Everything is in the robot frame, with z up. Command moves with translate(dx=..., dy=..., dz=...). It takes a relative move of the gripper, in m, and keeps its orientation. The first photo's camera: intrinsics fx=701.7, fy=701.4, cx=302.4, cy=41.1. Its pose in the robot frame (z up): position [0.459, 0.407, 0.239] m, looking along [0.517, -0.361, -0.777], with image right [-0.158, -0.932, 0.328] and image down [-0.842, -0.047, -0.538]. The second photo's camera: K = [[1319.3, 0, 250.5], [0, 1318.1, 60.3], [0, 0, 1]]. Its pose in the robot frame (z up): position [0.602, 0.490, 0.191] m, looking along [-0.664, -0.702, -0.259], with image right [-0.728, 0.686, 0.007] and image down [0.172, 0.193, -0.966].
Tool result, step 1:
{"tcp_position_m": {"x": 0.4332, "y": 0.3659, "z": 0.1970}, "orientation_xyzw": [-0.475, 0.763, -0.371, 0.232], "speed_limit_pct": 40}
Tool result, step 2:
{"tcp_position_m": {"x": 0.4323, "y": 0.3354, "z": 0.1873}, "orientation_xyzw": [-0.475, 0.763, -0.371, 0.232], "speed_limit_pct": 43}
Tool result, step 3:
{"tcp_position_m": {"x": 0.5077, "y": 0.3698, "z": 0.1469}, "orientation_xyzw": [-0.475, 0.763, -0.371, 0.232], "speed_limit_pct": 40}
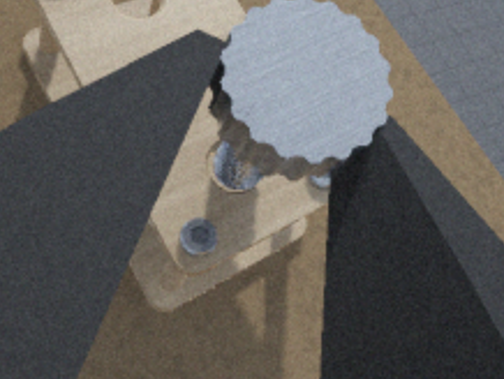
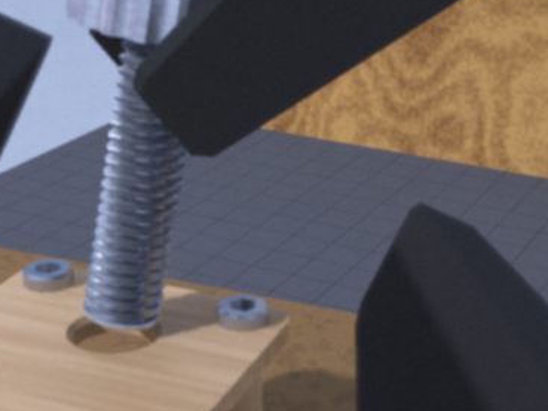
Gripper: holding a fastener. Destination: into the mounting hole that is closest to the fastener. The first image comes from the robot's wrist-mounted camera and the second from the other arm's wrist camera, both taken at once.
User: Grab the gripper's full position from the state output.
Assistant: {"x": 0.5077, "y": 0.3698, "z": 0.1469}
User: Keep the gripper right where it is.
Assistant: translate(dx=0.0000, dy=0.0000, dz=0.0000)
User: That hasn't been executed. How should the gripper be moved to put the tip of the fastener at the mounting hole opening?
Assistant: translate(dx=0.0011, dy=-0.0001, dz=-0.0018)
